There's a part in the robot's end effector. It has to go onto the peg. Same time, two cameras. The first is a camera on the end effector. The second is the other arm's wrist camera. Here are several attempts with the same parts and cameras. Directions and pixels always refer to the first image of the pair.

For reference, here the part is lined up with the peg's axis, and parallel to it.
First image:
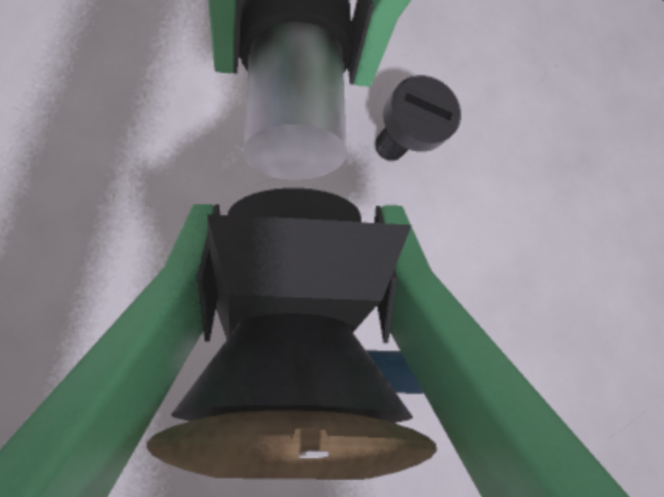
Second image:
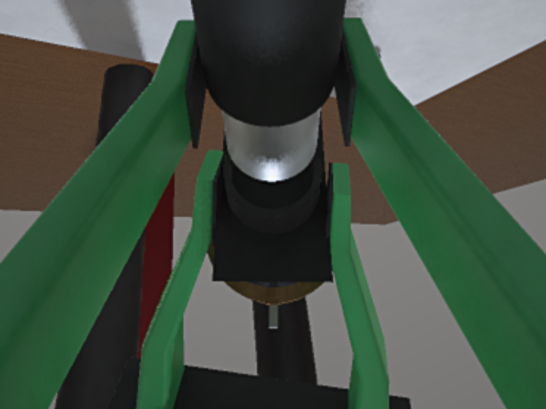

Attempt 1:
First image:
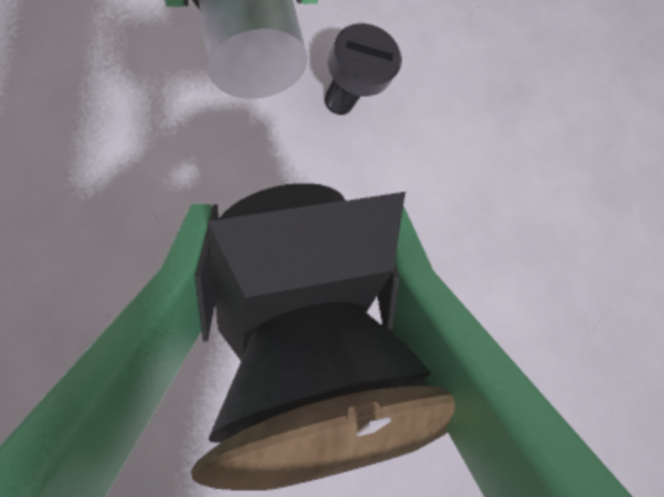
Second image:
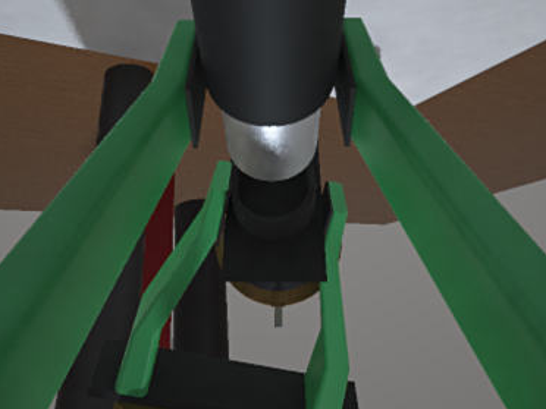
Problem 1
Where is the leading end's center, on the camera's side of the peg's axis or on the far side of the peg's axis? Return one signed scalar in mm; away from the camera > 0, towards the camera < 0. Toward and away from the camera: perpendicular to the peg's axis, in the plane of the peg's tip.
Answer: 6.3
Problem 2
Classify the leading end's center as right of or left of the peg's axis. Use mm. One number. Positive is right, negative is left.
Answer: -1.4
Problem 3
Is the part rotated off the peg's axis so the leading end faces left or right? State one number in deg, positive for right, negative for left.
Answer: -3
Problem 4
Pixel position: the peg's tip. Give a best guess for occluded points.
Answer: [258, 66]
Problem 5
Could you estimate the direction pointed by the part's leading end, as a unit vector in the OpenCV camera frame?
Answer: [-0.23, -0.83, 0.50]
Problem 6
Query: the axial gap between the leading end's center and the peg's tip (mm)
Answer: 40.6 mm
